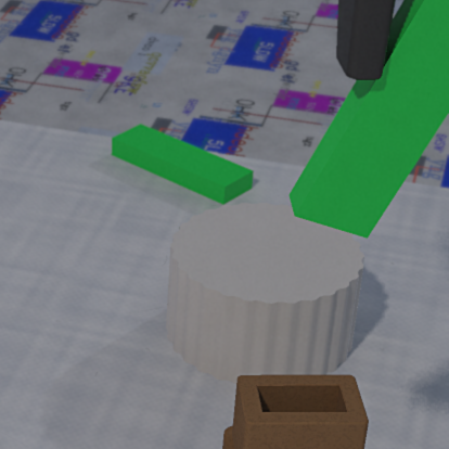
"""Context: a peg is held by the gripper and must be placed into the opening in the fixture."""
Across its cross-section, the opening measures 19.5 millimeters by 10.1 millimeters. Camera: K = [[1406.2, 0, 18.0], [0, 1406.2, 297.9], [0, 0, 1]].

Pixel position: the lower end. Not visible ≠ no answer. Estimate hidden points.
(327, 216)

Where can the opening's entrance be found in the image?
(301, 397)

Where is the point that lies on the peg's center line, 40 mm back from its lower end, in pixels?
(424, 59)

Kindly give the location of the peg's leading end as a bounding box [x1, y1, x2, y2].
[288, 194, 367, 238]

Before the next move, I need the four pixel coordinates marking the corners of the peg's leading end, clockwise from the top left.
(288, 194), (360, 216), (367, 238), (294, 216)

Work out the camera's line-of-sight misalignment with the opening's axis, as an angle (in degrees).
52.9°

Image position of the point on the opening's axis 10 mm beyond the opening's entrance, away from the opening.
(306, 363)

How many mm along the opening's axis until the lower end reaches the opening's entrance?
51.4 mm

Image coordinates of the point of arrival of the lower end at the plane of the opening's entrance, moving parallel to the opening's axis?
(303, 408)

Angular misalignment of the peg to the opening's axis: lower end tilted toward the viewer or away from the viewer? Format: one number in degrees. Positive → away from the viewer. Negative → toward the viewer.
0.4

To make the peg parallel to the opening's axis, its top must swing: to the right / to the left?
Left

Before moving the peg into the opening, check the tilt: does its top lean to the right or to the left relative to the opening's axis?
Right

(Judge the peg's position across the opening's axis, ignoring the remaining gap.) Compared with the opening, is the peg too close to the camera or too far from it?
Too close

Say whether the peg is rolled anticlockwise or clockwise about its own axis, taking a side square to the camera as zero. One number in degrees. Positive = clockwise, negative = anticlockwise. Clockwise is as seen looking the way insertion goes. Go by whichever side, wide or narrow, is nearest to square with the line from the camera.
-27.0

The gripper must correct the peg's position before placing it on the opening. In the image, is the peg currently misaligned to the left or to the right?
To the right

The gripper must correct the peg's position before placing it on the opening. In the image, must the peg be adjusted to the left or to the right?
To the left
